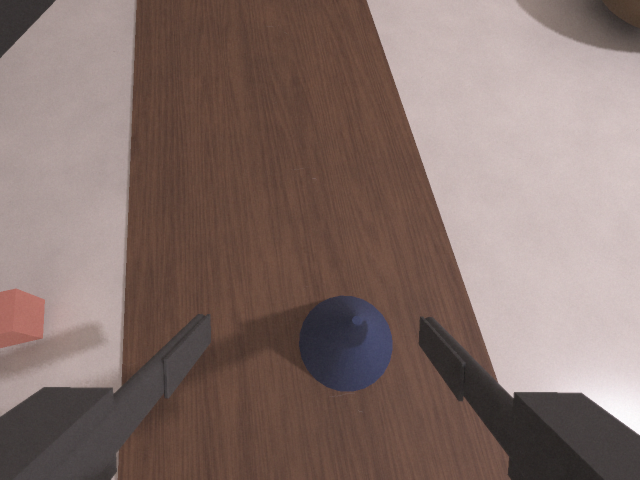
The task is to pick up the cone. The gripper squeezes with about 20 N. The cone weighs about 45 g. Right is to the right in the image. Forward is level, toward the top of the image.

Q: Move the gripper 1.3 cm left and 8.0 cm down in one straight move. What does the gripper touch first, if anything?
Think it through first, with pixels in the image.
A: Path of the gripper's tip: (315, 329) to (292, 353)
Height above the table: 7.1 cm to -0.8 cm
After 4.9 cm, a finger hits the cone at (380, 338).
Answer: The cone

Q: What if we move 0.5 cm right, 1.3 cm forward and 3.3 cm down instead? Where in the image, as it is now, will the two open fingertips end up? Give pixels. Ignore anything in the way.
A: (240, 313) and (408, 315)

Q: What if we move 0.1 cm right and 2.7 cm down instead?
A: (227, 338) and (406, 340)
